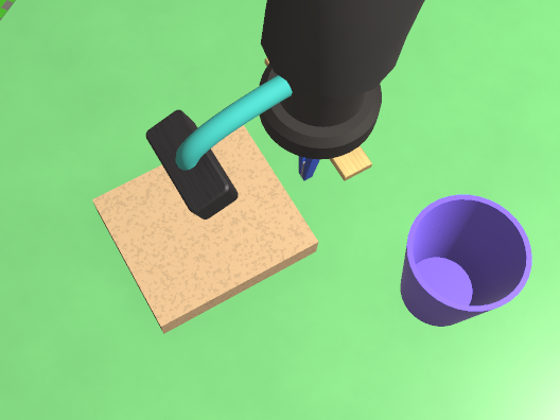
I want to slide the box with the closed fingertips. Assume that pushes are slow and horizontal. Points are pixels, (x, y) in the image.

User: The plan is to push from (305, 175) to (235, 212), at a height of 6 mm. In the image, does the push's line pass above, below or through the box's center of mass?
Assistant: Through it

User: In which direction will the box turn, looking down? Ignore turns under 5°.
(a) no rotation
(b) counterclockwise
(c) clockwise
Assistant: a
